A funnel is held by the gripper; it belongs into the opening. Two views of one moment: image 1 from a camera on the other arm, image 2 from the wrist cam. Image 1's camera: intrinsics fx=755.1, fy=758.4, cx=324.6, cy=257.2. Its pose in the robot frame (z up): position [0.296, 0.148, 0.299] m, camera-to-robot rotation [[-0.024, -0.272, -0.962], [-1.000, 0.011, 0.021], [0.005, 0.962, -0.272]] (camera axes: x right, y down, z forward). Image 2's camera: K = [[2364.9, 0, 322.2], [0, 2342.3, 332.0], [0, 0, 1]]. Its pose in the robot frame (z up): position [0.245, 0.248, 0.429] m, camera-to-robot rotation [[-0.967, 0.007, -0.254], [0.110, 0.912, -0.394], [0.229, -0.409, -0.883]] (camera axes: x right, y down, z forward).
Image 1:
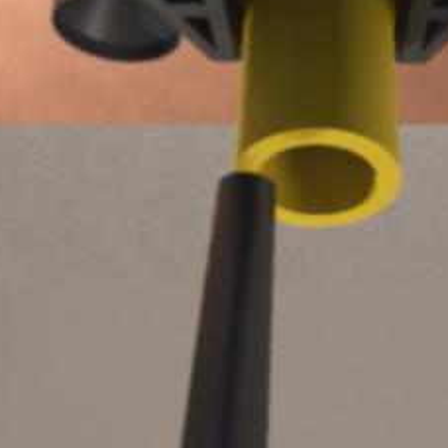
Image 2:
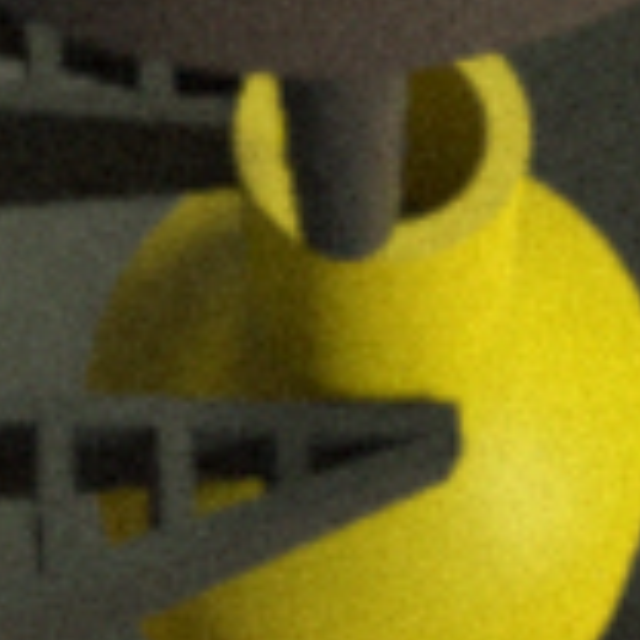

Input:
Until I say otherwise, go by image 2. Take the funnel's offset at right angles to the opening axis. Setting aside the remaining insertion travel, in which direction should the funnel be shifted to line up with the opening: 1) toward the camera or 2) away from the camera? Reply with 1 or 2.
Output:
2
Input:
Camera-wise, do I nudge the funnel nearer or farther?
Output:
farther
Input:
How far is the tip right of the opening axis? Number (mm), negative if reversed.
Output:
-3
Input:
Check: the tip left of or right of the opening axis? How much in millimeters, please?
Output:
left, 3 mm
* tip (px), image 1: [247, 189]
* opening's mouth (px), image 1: [317, 182]
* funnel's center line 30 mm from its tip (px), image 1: [229, 387]
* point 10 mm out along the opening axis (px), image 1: [316, 239]
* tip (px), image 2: [346, 216]
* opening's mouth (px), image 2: [382, 130]
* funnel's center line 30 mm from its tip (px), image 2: [338, 39]
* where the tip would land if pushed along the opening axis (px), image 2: [346, 237]
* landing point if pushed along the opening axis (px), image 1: [248, 165]
